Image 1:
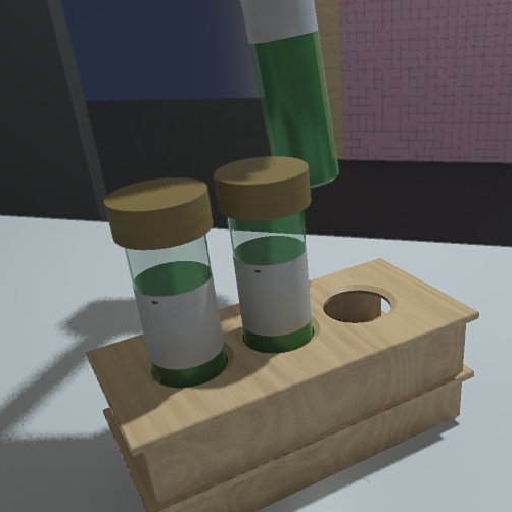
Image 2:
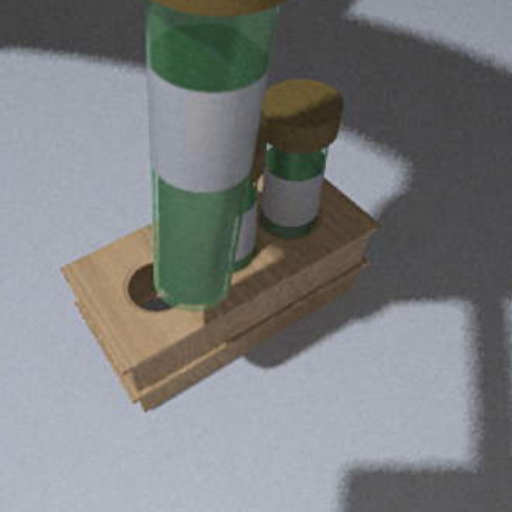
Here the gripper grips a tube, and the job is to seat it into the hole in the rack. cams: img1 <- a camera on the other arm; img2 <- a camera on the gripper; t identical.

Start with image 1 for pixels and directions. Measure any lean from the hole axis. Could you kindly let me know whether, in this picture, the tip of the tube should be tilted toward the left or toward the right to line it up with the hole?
The tip should be tilted toward the left.

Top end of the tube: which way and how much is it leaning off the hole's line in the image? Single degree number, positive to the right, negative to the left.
-6°

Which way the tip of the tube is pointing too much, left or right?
It points too much to the right.

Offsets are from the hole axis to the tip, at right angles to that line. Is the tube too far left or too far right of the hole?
left

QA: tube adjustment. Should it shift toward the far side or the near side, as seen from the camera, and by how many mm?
Near side, 26.7 mm
